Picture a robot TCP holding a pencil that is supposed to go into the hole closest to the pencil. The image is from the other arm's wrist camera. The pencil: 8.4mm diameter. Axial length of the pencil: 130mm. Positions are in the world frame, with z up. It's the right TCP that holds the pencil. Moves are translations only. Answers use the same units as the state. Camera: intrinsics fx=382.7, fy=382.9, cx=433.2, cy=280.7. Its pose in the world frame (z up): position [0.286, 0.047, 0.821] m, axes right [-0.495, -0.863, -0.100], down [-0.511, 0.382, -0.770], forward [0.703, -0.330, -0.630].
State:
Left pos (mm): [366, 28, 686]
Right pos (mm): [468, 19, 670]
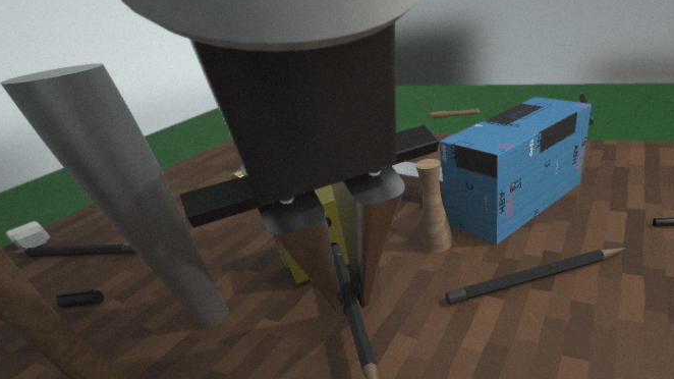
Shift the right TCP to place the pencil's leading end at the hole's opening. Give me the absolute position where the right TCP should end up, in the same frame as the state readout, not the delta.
[471, 20, 670]
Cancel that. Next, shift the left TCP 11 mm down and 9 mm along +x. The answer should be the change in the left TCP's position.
[9, 0, -11]
